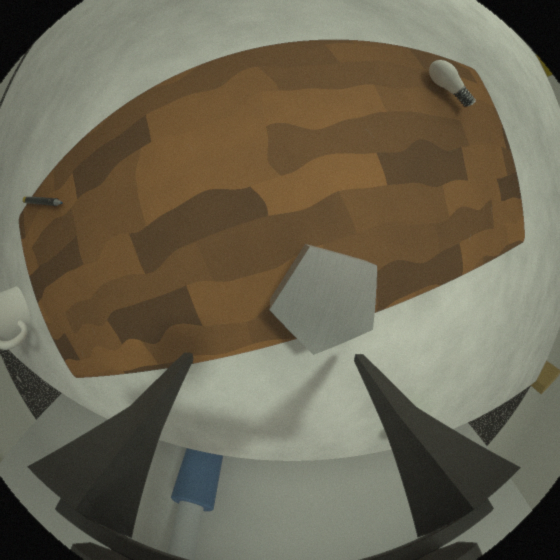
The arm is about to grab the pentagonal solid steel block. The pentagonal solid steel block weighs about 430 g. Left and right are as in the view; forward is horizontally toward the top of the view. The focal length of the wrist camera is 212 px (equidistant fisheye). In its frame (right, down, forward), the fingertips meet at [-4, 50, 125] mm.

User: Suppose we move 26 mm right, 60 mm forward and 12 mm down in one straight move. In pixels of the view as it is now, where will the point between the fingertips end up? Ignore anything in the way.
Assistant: [317, 259]

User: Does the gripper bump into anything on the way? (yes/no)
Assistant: yes
